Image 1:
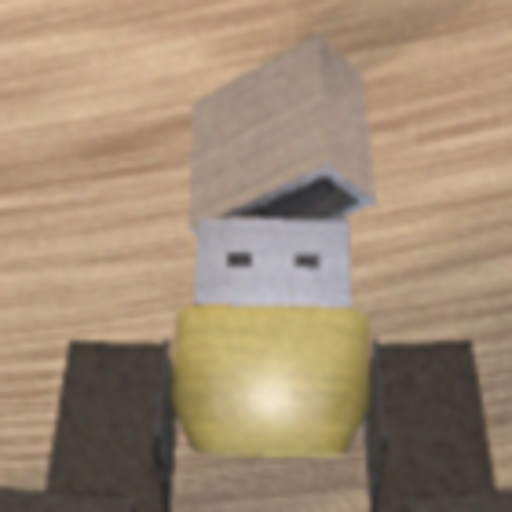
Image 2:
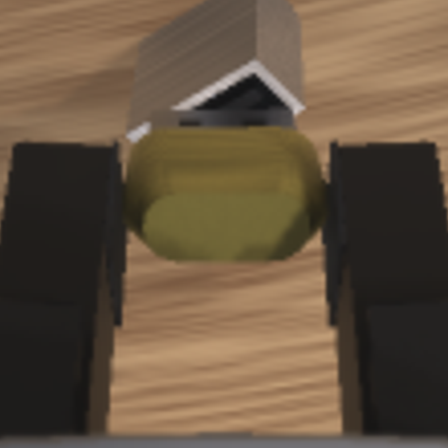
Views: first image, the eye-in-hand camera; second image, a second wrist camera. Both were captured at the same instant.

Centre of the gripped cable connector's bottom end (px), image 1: (274, 226)
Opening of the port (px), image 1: (281, 217)
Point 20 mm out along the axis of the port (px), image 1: (287, 353)
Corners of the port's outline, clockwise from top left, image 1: (204, 231), (324, 173), (361, 201), (242, 256)
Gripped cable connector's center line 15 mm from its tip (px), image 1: (271, 341)
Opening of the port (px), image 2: (214, 122)
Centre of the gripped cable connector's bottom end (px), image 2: (221, 133)
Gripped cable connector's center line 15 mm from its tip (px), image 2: (223, 178)
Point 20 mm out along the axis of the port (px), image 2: (208, 227)
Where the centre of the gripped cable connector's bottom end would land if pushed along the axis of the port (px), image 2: (221, 125)
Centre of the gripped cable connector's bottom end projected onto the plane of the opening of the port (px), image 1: (273, 215)

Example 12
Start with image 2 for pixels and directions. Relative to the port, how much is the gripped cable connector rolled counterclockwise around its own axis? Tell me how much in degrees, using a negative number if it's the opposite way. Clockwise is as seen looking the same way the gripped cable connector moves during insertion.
-38

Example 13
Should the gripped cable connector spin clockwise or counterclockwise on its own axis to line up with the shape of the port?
Counterclockwise

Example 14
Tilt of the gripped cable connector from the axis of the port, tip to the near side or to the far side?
Far side

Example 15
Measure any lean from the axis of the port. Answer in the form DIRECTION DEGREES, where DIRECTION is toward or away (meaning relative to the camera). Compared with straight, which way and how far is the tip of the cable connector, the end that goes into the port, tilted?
away 19

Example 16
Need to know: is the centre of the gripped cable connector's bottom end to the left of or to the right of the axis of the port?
Right

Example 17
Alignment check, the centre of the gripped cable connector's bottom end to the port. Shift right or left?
Left

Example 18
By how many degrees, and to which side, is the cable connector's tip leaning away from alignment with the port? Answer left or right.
2 degrees, left

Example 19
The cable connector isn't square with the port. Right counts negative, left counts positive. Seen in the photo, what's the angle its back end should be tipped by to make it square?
2°

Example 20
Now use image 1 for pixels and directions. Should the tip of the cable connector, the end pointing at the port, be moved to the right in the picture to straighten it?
No

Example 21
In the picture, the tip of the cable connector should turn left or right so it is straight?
left

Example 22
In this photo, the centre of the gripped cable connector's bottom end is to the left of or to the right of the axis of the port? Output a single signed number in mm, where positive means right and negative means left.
-1.0
